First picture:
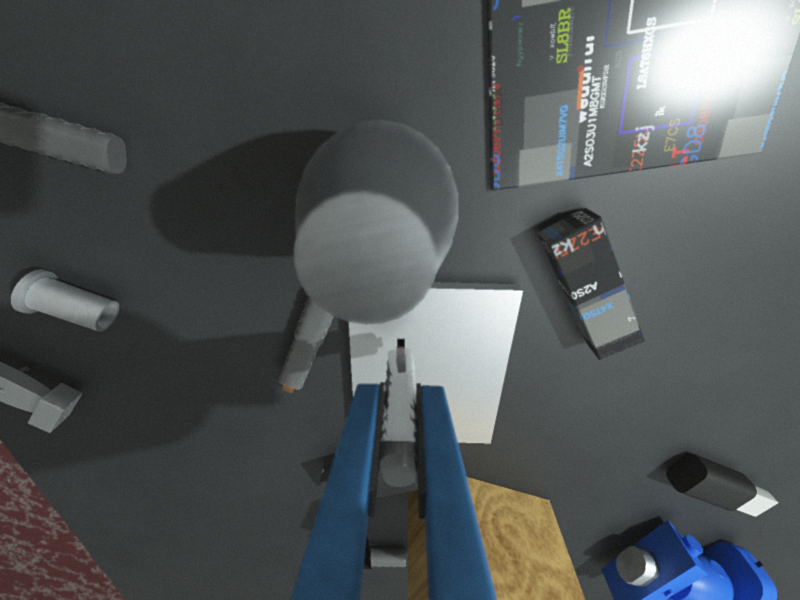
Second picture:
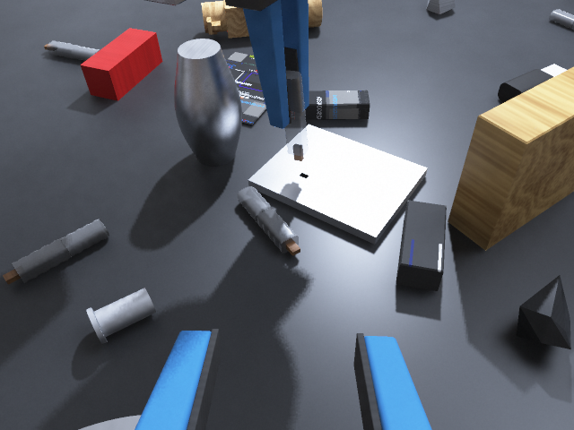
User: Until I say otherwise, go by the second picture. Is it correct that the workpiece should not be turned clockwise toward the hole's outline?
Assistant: No
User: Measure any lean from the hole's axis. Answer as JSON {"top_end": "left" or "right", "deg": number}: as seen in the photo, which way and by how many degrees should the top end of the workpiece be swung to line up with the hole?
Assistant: {"top_end": "right", "deg": 4.4}
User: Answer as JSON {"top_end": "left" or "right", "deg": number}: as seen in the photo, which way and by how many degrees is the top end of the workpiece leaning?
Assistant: {"top_end": "left", "deg": 4.4}
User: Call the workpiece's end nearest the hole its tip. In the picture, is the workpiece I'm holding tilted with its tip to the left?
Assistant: No
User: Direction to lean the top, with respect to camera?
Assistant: Toward the camera.
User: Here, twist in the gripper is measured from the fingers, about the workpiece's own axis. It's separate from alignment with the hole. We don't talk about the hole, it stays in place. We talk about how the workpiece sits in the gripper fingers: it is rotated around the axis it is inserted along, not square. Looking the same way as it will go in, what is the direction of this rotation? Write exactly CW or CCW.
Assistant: CCW
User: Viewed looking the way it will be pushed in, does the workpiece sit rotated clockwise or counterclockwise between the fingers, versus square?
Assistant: counterclockwise
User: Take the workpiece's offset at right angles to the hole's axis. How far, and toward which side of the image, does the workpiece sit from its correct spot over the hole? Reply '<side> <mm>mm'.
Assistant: left 2.6mm
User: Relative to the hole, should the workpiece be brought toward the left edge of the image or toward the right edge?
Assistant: It should be brought toward the right edge.
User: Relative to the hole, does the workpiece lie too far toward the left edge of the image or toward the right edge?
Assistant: It lies too far toward the left edge.
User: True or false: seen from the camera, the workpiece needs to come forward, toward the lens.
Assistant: True
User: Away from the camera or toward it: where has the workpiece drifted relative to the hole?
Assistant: Away from it
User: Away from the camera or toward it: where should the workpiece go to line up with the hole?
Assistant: Toward it
